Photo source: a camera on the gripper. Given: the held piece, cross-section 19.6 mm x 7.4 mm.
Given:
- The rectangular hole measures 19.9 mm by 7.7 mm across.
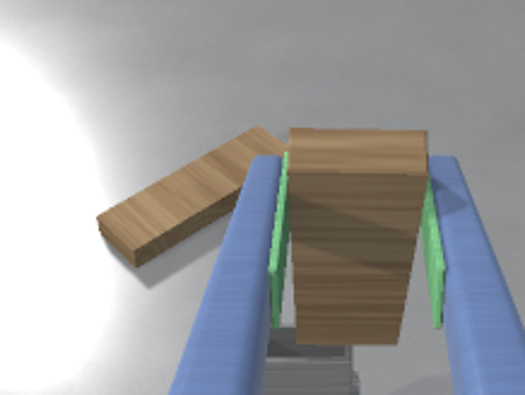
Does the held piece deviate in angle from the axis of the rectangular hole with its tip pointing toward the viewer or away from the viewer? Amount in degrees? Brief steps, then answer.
If it were straight, the held piece would be seen about 40° from end-on
It's seen about 23° from end-on
Its back end leans 40 - 23 = 17° toward the viewer, so its tip points away from the viewer
So: away, 17°
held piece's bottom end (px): (347, 328)
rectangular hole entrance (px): (294, 342)
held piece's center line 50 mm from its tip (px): (355, 200)
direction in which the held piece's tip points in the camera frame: [-0.02, 0.55, 0.84]
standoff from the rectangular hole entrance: 2.6 mm
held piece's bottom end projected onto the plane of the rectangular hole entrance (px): (347, 337)
